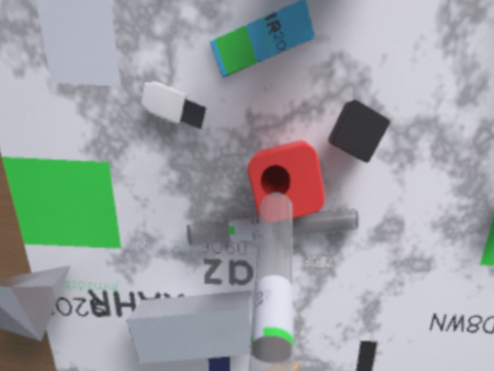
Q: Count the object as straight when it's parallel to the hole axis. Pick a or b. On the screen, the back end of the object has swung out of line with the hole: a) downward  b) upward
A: a
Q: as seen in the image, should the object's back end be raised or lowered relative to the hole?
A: it should be raised.
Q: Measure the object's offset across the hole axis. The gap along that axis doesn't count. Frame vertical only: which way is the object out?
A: Toward the bottom
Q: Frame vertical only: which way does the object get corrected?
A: Toward the top
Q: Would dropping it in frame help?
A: No
